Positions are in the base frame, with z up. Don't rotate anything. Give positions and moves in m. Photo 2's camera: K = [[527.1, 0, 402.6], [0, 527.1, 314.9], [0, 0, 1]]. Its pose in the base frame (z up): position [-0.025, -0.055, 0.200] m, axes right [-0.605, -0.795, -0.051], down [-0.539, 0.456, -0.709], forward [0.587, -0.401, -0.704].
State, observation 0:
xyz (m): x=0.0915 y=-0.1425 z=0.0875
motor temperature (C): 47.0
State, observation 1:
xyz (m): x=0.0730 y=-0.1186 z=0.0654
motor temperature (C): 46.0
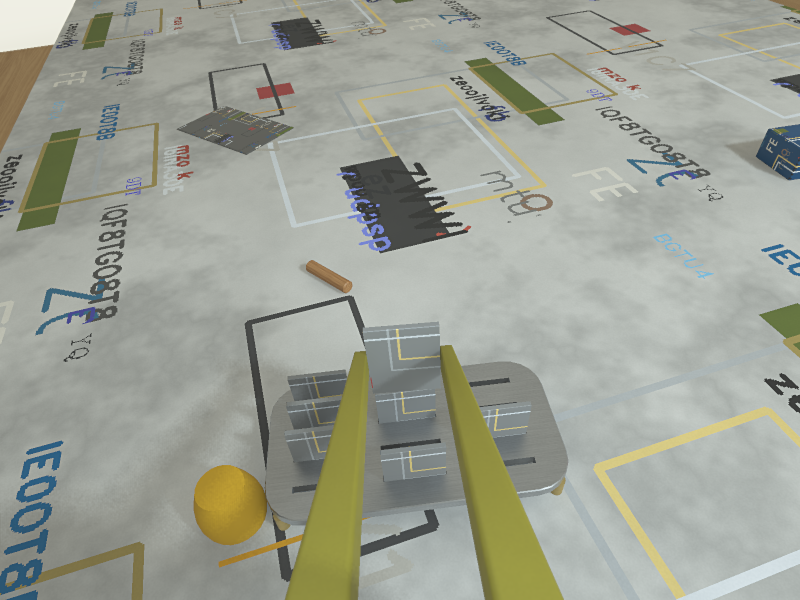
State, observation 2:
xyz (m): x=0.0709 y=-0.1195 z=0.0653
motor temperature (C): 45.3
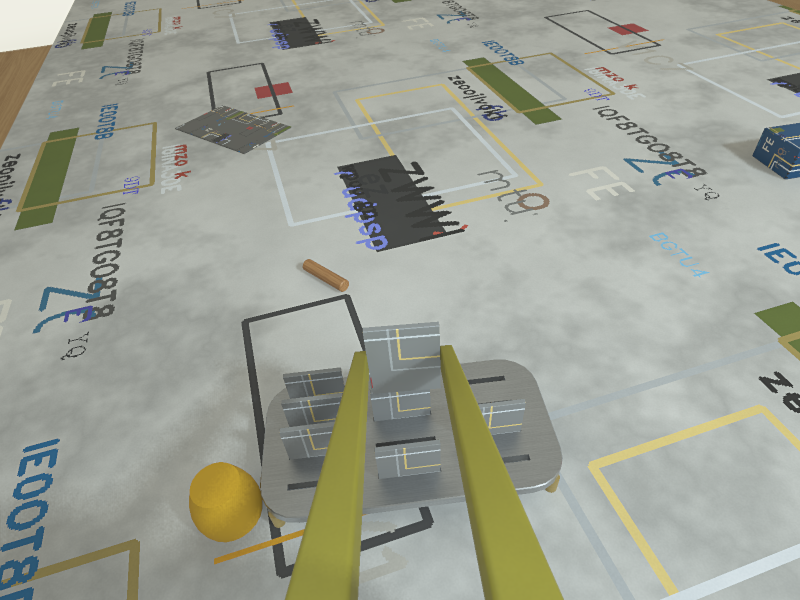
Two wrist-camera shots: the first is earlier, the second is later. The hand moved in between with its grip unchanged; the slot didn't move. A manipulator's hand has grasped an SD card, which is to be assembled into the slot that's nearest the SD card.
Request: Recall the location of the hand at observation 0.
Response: x=0.0915 y=-0.1425 z=0.0875
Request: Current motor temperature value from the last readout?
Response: 45.3 C
